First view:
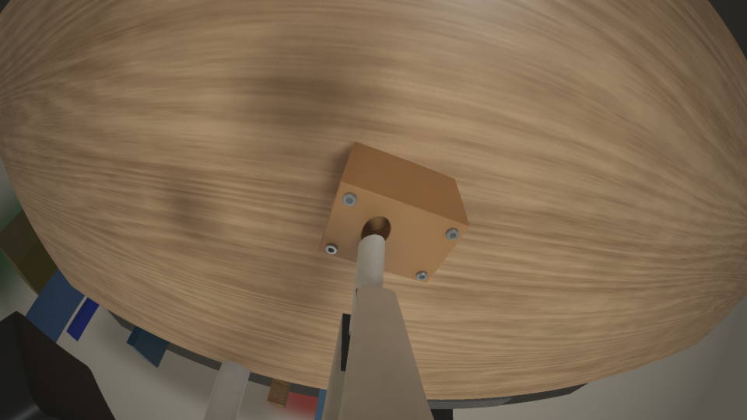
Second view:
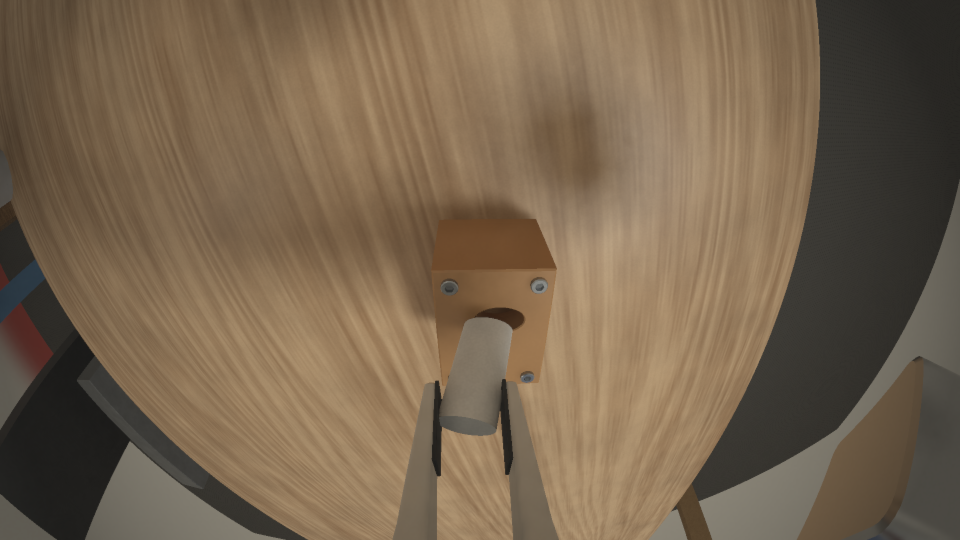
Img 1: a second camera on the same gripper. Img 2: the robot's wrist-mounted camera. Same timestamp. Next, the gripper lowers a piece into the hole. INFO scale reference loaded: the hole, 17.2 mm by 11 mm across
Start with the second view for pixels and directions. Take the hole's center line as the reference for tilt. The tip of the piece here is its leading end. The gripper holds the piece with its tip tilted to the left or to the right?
The tip is tilted to the right.

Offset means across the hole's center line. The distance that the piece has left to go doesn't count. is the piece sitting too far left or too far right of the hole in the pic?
too far left

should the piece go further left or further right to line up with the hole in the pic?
further right

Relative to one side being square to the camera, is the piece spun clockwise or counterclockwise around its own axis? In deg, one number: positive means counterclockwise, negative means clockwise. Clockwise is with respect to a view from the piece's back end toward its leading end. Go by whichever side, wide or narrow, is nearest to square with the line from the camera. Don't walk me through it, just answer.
8

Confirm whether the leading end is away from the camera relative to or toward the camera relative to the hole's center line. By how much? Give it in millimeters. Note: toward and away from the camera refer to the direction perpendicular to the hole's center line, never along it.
0 mm

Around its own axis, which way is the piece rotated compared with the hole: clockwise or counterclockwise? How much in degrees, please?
0°

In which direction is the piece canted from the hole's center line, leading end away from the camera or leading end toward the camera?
Toward

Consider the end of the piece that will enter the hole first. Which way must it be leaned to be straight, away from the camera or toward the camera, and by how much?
Away from the camera, 4°
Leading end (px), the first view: (371, 245)
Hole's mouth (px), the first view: (375, 232)
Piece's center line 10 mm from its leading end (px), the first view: (369, 266)
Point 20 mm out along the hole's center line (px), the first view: (371, 269)
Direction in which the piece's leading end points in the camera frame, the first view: [0.07, -0.76, 0.65]
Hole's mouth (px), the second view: (499, 320)
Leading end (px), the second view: (488, 328)
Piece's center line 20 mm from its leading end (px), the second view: (477, 376)
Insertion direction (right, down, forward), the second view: [-0.04, -0.53, 0.85]
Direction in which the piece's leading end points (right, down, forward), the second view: [0.17, -0.59, 0.79]
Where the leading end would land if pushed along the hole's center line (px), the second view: (487, 321)
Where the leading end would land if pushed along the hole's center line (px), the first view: (372, 239)

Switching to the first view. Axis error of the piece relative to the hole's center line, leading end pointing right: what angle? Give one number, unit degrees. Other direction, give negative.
-2

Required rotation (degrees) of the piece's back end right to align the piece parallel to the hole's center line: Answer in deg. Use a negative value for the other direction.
-2
